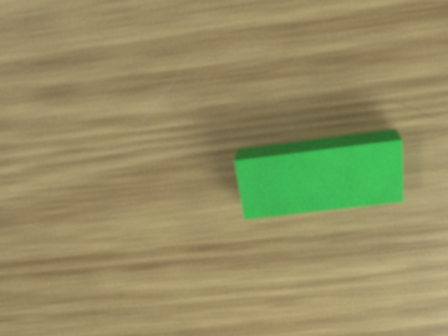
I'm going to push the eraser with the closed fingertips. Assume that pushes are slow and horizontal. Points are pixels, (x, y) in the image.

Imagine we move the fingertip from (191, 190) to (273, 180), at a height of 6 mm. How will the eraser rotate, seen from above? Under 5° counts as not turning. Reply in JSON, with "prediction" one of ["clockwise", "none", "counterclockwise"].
{"prediction": "none"}
